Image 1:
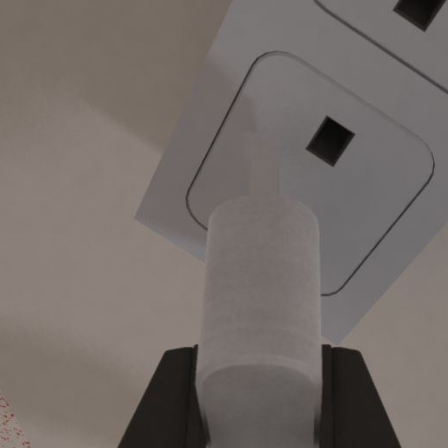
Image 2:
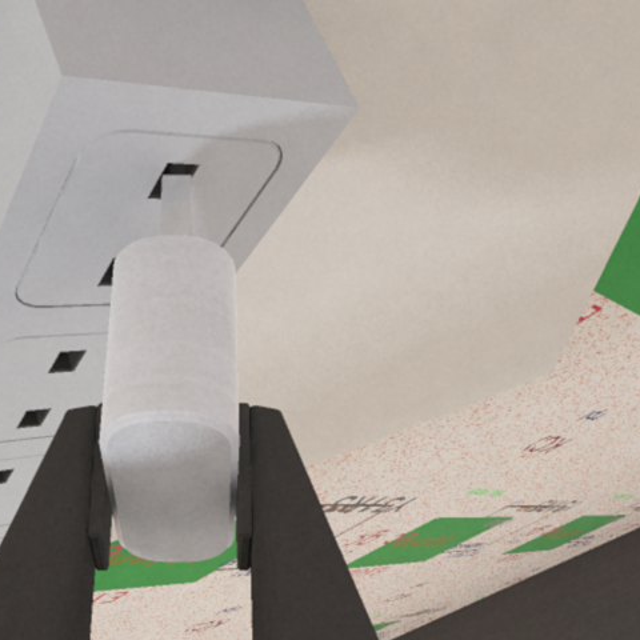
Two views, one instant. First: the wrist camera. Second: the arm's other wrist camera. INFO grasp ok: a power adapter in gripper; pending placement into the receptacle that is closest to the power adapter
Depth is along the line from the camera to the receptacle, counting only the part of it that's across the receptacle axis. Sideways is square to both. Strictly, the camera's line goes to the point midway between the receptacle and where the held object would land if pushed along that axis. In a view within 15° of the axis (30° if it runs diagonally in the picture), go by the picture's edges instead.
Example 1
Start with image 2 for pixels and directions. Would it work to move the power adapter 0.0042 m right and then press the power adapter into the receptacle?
No. That move goes the wrong way. Swing the power adapter's rear end 16.7° right and 13.9° away from the camera, pivoting on its leading end. Twist it 25.0° clockwise, as seen from its rear end. Move the power adapter 0.0042 m left. Then push it straight in.
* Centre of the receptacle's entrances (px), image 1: x=300, y=187
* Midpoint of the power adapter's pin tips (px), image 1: x=268, y=202
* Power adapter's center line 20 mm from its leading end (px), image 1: x=265, y=297
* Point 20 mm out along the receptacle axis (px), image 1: x=258, y=259
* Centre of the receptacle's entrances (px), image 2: x=145, y=229
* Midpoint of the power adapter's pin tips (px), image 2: x=179, y=244
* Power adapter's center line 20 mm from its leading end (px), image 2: x=176, y=348
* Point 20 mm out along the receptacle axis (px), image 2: x=185, y=338
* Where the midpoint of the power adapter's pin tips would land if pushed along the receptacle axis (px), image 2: x=170, y=219
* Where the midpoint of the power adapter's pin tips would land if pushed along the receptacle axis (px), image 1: x=277, y=186
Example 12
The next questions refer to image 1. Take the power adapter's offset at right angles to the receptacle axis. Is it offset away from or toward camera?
Away
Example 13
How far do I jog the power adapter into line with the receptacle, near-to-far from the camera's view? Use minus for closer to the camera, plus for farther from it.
-2.5 mm
